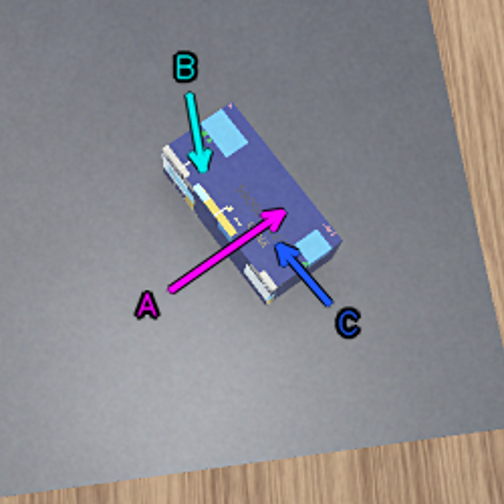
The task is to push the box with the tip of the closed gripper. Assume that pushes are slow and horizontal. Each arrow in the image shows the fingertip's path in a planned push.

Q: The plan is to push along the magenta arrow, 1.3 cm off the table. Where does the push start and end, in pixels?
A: From (171, 289) to (282, 212)

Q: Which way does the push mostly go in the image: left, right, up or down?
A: right

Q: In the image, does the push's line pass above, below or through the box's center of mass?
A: Below it

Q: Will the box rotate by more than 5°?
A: Yes.
